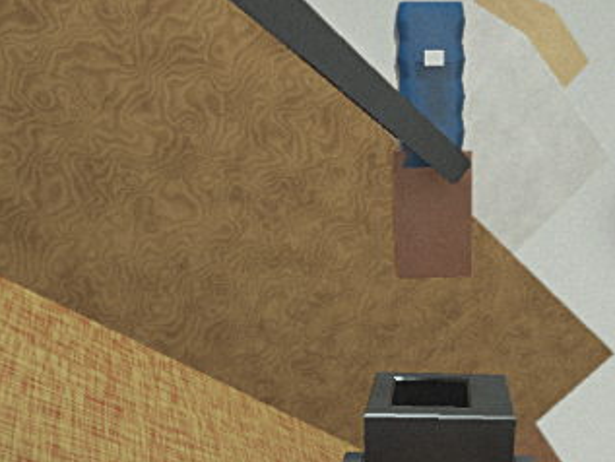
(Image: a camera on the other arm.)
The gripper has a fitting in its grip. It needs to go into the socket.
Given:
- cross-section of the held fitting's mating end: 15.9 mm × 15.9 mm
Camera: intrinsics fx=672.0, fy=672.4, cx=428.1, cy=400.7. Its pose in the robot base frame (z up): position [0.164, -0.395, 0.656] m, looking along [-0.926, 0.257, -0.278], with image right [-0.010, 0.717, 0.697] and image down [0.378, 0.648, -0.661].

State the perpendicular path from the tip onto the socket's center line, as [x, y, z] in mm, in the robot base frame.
[-1.6, 0.2, 0.2]

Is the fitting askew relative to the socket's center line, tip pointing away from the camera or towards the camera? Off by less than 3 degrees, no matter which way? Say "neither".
neither

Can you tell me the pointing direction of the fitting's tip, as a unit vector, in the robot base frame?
[0.02, 0.71, -0.71]

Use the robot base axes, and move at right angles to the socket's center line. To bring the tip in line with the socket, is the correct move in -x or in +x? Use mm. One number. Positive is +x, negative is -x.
-1.6

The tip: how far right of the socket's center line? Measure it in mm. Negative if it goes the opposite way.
-0.3

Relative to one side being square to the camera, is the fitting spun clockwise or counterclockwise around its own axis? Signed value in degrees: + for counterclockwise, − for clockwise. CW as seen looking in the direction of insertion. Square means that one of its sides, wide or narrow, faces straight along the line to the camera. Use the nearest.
+5.5

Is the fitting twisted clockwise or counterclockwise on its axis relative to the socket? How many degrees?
Counterclockwise, 6.8 degrees

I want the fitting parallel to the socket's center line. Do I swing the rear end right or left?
Right

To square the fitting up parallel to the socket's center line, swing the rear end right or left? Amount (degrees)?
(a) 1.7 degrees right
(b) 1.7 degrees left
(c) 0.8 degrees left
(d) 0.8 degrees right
a

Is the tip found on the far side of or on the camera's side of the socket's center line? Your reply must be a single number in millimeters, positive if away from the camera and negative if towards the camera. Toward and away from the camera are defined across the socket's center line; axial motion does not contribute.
-1.6

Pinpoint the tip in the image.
(431, 271)

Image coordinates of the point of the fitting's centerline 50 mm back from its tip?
(427, 19)

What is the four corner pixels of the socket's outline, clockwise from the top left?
(396, 377), (466, 379), (469, 406), (390, 404)

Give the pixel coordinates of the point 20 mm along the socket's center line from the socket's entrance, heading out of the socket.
(432, 311)

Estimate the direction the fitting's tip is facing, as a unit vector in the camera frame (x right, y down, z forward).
[0.01, 0.93, 0.36]

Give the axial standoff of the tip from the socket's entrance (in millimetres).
29.5 mm

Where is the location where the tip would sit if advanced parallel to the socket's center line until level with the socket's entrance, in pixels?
(429, 393)

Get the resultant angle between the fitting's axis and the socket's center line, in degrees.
2.0 degrees
